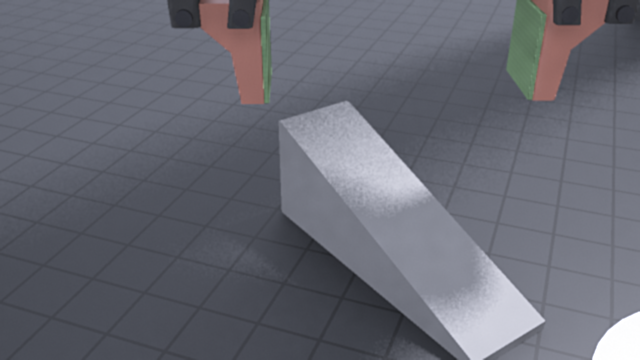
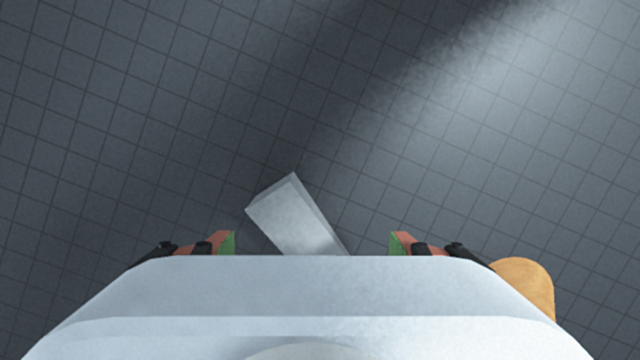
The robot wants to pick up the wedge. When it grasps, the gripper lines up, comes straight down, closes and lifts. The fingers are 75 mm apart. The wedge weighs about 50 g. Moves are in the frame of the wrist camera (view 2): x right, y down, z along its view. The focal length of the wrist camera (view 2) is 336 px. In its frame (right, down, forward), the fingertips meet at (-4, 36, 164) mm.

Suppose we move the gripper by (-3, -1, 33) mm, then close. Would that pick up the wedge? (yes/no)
no
